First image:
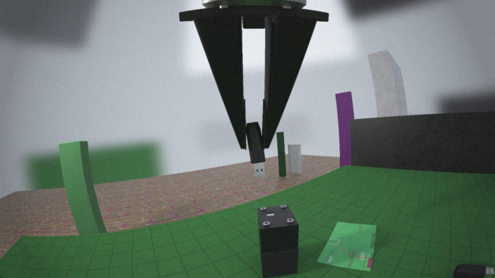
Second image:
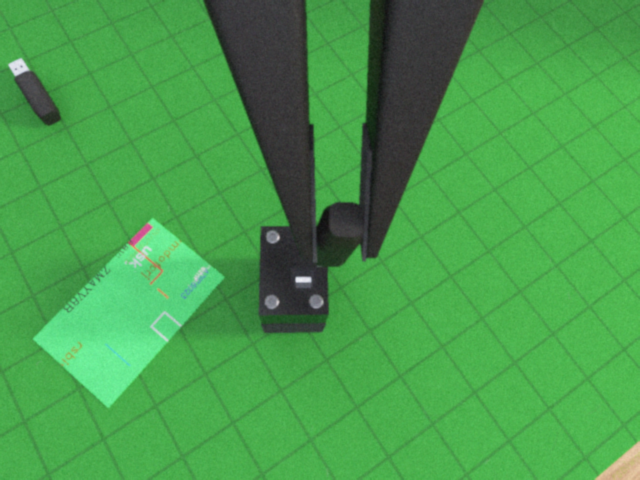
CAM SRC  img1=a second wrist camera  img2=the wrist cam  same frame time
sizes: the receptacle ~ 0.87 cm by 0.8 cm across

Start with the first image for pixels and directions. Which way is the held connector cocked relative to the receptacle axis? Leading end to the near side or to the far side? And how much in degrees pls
2° to the near side
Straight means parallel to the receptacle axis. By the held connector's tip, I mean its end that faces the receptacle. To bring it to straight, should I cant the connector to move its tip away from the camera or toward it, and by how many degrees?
Tip away from the camera, 2°
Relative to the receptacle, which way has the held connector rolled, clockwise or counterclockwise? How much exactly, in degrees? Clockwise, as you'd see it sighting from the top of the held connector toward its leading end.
0°
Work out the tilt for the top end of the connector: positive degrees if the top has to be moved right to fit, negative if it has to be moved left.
+4°
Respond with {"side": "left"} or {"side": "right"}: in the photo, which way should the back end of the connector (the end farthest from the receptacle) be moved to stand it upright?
{"side": "right"}
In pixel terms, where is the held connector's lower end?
[260, 176]
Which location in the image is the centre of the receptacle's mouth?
[270, 213]
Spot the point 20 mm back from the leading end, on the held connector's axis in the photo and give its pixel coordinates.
[256, 152]
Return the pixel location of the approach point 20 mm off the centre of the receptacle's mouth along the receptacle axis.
[269, 193]
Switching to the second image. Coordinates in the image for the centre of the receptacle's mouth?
[303, 279]
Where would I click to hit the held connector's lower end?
[323, 257]
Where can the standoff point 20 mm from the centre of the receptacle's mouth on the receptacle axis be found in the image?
[304, 267]
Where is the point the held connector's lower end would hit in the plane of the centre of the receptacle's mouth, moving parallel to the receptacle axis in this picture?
[318, 280]
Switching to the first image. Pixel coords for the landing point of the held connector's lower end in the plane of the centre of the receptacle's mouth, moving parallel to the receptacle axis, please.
[262, 214]
